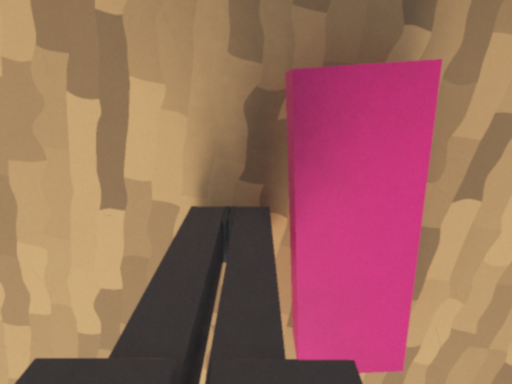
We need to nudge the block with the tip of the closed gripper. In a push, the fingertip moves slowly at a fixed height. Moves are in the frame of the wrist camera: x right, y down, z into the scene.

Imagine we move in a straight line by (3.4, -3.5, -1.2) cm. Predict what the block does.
It slides, and turns clockwise by about 25° (seen from above).

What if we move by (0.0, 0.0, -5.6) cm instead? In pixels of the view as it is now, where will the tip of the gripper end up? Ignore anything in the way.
(209, 254)

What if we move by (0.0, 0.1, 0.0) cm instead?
(231, 226)
